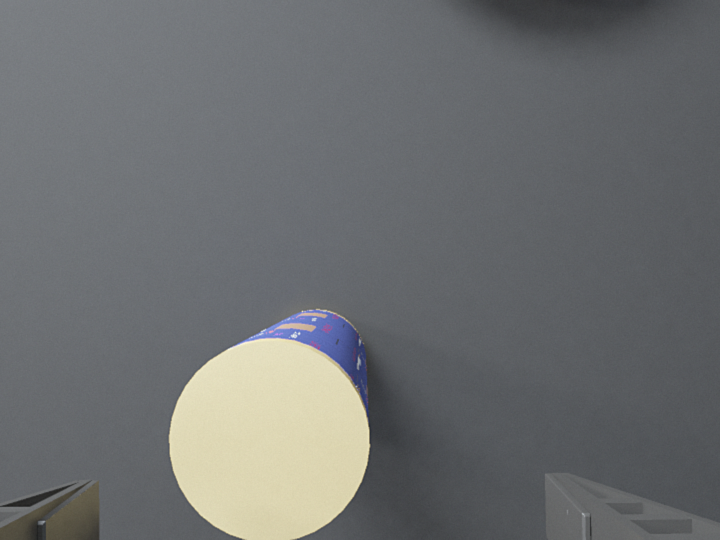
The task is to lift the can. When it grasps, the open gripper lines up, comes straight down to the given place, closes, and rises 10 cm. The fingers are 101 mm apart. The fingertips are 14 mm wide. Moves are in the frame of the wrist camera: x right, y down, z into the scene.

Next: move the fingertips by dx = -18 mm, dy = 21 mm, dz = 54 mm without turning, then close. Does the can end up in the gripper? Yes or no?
No

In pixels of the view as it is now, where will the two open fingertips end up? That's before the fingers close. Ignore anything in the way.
[130, 496] and [430, 491]

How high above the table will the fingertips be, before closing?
98 mm

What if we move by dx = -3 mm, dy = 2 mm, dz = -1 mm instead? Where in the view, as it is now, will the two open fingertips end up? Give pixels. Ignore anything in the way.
[84, 524] and [534, 517]

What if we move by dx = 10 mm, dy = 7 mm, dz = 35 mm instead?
[195, 476] and [535, 471]

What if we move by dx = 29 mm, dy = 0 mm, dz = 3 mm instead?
[231, 504] and [663, 498]

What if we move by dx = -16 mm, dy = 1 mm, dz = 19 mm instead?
[78, 480] and [459, 474]

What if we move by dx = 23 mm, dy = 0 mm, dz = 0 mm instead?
[202, 511] and [647, 505]
